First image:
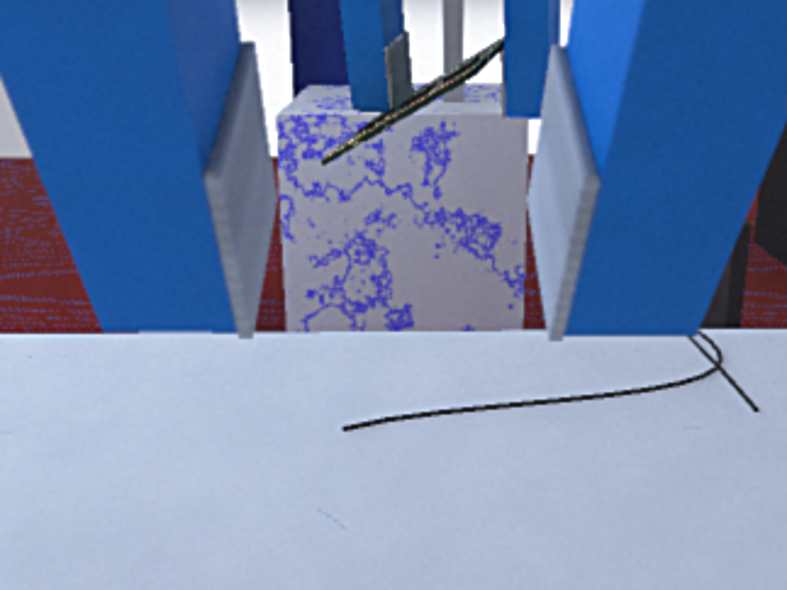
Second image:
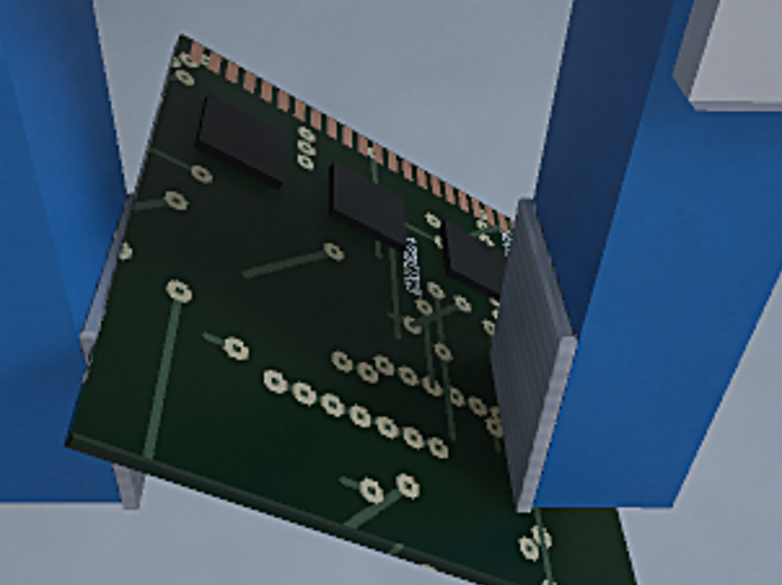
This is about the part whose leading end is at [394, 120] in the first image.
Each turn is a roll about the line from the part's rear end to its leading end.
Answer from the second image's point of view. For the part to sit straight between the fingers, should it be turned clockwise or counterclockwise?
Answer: counterclockwise
